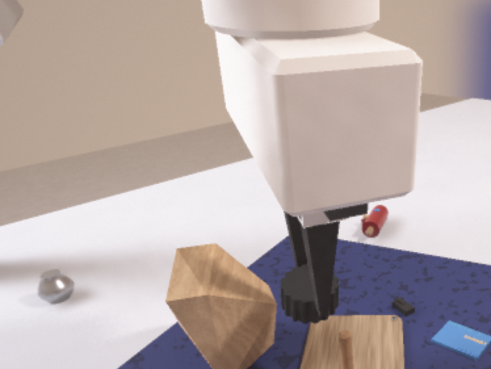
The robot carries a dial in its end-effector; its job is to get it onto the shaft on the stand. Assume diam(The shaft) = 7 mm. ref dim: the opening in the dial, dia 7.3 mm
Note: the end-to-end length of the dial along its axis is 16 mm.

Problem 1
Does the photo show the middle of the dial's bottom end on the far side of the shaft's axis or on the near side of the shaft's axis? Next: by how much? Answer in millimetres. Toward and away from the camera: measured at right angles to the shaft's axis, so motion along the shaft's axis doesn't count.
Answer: 14.9 mm to the far side
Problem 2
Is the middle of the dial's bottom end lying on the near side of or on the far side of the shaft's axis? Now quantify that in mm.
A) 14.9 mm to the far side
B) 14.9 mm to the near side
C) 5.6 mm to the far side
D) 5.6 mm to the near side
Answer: A
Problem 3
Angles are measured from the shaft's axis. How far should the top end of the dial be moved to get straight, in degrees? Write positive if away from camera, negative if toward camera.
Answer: +9.4°
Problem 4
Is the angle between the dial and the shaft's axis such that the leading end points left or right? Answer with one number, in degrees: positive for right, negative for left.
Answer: -4.4
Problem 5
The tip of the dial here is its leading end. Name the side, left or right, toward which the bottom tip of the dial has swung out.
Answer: left
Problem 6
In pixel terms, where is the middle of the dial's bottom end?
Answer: (310, 303)
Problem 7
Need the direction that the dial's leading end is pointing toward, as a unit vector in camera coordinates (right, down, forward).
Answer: [-0.05, 0.82, 0.57]
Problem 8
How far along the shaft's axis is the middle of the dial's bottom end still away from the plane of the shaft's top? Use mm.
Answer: 11.3 mm
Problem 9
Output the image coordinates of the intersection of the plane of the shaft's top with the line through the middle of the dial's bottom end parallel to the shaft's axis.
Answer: (312, 319)
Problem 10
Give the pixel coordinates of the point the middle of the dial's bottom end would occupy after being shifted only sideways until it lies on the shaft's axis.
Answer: (343, 315)
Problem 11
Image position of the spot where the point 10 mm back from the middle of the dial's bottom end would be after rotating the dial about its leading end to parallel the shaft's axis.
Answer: (308, 288)
